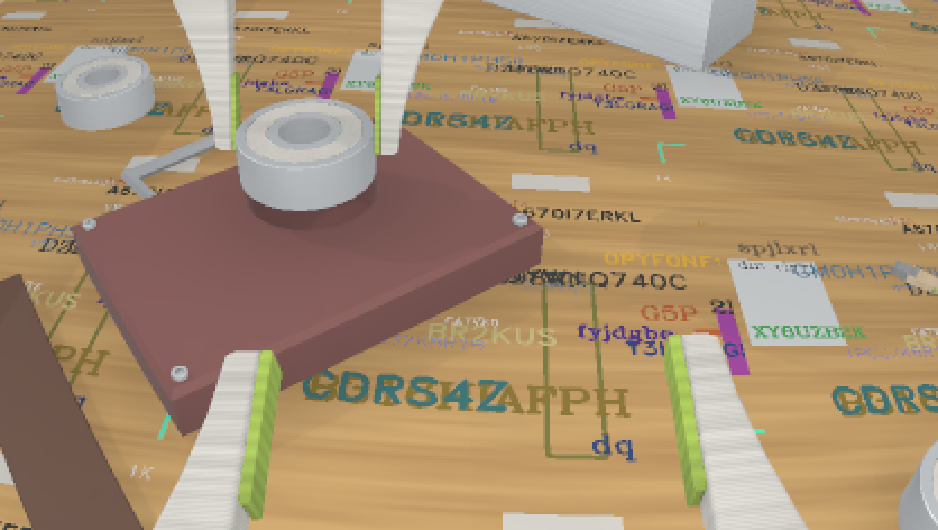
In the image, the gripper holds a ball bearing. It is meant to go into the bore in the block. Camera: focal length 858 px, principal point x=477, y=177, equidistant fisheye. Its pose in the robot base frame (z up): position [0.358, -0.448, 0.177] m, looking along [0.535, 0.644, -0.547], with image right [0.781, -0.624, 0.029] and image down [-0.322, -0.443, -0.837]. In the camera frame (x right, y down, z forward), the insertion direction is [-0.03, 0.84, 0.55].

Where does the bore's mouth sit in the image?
x=311, y=190
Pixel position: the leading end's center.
x=307, y=171
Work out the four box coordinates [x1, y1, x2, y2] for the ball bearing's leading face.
[240, 136, 375, 210]
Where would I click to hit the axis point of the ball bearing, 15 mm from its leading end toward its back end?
x=304, y=131
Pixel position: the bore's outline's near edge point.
x=315, y=229
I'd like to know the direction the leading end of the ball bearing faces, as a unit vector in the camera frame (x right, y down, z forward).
[-0.03, 0.84, 0.55]
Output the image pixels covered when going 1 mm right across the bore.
3.0
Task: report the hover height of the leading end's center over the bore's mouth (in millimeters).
10 mm
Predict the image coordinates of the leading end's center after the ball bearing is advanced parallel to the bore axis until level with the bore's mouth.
x=310, y=197
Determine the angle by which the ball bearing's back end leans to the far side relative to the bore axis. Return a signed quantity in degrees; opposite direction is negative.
0
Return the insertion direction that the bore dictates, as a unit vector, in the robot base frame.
[0.00, 0.00, -1.00]
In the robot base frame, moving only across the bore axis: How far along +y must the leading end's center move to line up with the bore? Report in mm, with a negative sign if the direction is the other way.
3
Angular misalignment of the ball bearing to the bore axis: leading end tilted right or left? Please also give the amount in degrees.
0°
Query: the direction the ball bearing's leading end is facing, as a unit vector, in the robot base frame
[0.00, 0.00, -1.00]
